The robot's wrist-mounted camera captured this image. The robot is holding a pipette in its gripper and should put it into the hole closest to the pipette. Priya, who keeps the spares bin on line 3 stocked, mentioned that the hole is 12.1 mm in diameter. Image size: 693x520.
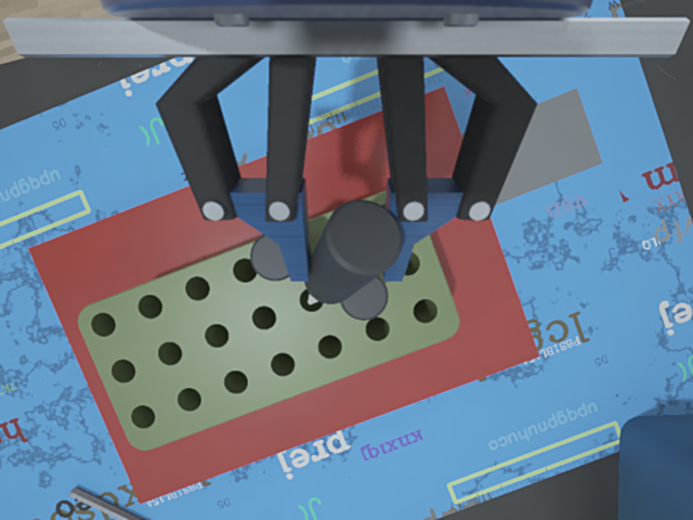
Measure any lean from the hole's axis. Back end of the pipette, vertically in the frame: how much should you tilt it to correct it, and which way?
19°, down
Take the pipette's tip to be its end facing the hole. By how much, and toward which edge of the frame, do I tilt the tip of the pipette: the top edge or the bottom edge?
19° toward the top edge
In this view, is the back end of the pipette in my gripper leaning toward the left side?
No
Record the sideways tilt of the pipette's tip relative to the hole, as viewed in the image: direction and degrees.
Left, 13°
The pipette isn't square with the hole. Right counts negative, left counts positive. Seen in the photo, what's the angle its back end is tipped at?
-13°
